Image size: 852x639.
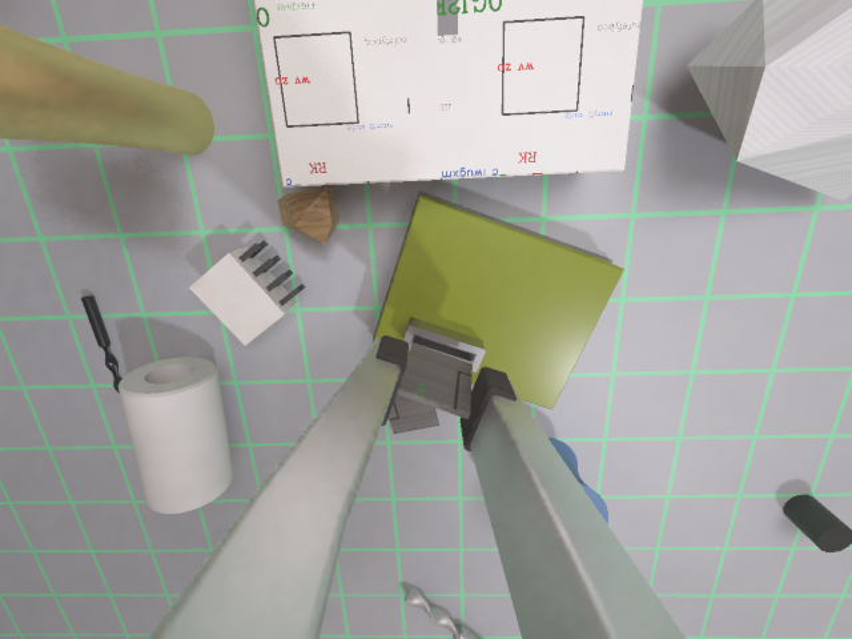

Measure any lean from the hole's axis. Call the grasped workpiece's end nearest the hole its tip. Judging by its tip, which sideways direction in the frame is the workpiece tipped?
Right
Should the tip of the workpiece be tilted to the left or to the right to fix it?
The tip should be tilted to the left.
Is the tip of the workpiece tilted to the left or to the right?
The tip is tilted to the right.
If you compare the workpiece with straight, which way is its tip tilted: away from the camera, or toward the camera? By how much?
Toward the camera, 3 degrees
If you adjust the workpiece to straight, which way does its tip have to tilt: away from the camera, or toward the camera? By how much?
Away from the camera, 3 degrees
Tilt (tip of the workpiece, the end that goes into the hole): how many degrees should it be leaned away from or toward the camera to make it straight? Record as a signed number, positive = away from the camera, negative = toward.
3°
